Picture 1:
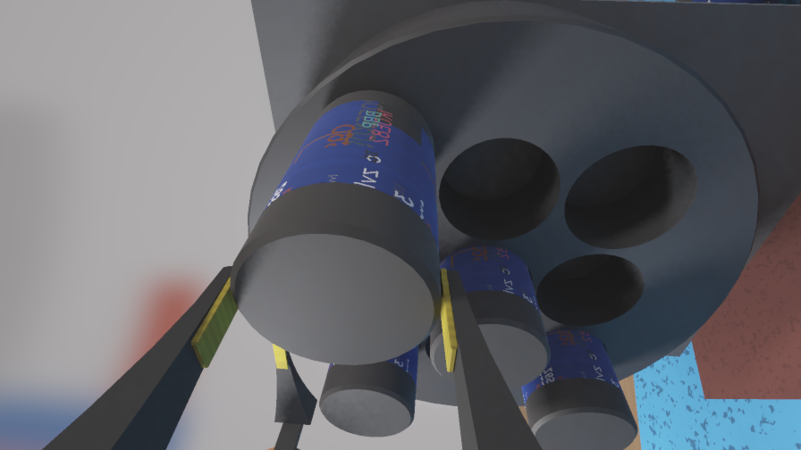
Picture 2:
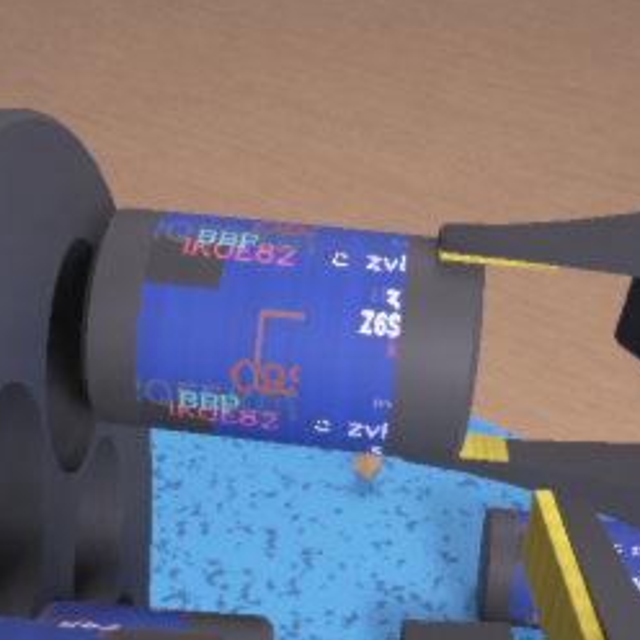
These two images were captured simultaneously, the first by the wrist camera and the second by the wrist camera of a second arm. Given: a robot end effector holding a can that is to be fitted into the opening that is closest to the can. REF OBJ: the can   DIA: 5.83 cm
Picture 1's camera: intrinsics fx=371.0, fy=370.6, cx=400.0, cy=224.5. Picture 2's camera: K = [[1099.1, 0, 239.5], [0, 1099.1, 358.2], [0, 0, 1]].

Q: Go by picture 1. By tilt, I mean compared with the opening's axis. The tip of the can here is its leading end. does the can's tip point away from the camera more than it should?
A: no
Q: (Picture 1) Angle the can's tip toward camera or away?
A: away
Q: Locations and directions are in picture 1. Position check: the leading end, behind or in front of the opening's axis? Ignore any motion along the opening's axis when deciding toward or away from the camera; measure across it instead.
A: In front
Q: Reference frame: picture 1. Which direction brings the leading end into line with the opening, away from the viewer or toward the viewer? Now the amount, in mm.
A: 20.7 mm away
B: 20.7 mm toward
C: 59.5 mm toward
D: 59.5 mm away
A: A
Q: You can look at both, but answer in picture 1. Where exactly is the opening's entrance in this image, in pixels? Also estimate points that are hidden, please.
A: (374,186)
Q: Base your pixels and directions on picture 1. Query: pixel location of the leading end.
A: (373,150)
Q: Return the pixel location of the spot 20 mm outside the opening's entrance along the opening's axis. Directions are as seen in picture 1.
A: (367,206)
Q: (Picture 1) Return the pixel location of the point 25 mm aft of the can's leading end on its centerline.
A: (366,177)
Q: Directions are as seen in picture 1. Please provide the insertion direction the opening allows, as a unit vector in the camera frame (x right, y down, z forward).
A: [0.09, -0.57, 0.81]
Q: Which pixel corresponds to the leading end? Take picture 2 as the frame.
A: (108,314)
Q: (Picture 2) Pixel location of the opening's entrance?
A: (78,355)
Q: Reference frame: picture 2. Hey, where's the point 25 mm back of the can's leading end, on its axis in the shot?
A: (199,324)
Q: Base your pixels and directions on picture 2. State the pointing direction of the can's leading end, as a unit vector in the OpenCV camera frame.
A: [-0.99, -0.11, 0.11]
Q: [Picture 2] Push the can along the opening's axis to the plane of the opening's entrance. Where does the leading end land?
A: (97,313)
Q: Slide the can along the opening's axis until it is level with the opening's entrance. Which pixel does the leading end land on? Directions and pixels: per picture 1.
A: (374,147)
